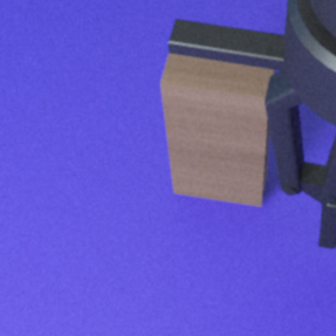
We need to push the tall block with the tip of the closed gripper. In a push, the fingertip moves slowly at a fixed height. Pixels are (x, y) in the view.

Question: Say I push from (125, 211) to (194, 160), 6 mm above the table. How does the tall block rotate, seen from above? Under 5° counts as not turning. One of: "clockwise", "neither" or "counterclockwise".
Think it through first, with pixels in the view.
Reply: In the view, it goes mostly right.
The center of mass is at (219, 134). Projected to the push's height, it's at (220, 178).
The push's line passes above the center of mass.
Pushing right, above the center of mass, turns it clockwise.
Answer: clockwise
